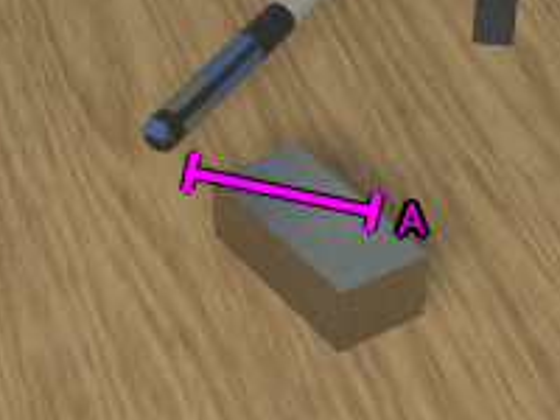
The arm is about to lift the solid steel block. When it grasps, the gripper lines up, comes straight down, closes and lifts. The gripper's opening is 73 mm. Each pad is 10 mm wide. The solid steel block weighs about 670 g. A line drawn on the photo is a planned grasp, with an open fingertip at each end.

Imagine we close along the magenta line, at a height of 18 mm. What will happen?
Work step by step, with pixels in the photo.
Open fingertips: (190, 172) and (373, 211)
Way in: clear.
The fingers overlap it by 10 mm from their tips.
They meet a corner or a slope.
That's too steep for friction to hold.
Answer: It slips out as the fingers close.
